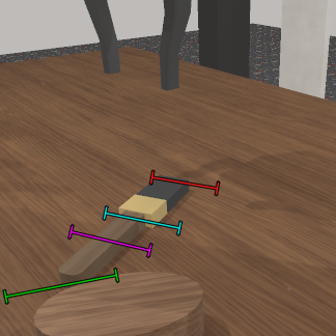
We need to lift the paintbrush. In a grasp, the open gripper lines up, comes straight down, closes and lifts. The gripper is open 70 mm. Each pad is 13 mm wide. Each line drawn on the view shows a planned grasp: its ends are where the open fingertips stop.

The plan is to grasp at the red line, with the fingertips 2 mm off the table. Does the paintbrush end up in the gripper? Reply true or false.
false
